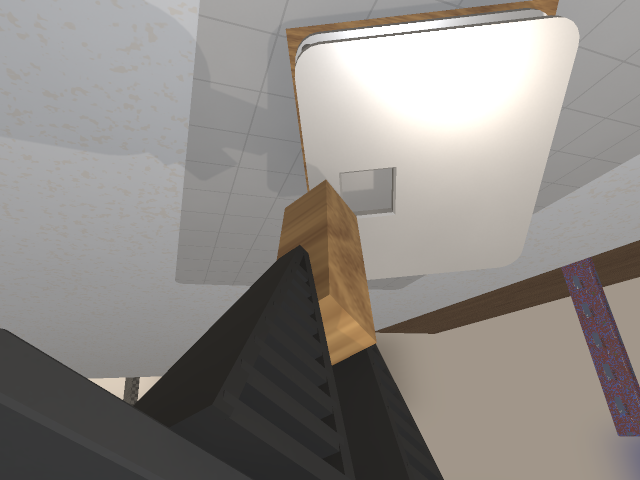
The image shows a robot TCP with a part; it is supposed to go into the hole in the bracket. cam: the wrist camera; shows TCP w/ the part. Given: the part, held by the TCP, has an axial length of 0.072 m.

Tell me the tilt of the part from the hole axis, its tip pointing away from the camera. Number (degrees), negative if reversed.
5
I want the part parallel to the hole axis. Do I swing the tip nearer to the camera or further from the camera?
nearer
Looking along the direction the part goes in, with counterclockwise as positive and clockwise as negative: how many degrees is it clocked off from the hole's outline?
32°
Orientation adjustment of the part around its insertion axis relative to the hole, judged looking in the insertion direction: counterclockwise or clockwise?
clockwise
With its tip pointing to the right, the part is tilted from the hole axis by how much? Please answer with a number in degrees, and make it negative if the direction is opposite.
1
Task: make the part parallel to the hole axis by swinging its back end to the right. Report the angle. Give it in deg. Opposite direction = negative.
1
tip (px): (320, 212)
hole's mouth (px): (368, 194)
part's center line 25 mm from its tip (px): (321, 244)
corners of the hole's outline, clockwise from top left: (341, 174), (394, 169), (393, 213), (344, 218)
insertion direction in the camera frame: [-0.03, -0.60, 0.80]
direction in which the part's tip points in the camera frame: [0.00, -0.54, 0.84]
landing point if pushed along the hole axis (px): (320, 200)
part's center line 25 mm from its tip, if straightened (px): (323, 248)
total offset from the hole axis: 21.7 mm
